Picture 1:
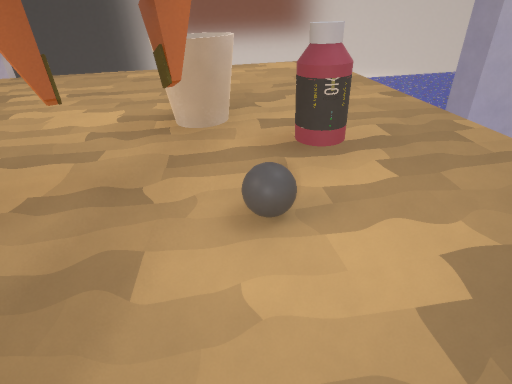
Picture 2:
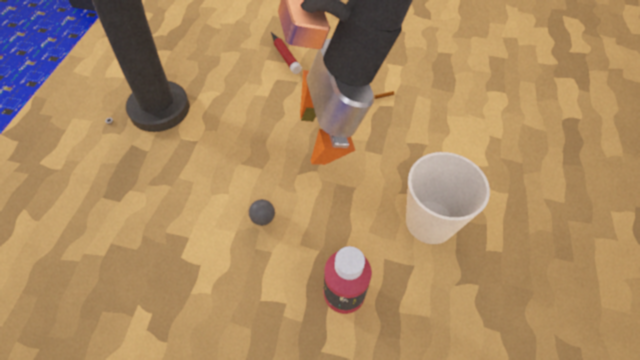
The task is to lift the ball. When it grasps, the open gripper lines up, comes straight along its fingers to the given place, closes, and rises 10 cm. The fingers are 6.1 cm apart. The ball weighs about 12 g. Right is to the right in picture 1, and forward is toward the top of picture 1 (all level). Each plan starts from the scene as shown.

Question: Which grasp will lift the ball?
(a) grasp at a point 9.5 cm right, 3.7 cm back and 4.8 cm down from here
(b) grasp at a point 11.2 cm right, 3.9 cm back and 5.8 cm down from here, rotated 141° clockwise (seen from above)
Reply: (a)

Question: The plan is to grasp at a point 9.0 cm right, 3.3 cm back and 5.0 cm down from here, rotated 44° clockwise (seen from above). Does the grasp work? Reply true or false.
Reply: true

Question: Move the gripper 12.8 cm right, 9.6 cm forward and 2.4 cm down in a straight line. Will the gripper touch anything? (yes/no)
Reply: yes

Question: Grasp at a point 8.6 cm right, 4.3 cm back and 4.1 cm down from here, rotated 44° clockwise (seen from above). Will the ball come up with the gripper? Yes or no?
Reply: No

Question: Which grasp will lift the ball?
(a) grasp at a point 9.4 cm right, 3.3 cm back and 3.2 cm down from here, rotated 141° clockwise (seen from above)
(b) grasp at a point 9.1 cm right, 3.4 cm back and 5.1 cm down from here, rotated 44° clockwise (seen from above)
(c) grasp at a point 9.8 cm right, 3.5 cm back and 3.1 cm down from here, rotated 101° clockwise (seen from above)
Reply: (b)

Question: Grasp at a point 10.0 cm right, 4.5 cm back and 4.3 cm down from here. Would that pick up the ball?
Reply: No

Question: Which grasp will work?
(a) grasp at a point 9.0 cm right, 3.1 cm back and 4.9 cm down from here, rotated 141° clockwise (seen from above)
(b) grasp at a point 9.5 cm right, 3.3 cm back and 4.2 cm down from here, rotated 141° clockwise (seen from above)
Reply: (a)

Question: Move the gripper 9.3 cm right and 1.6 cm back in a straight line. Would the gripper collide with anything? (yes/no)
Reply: no
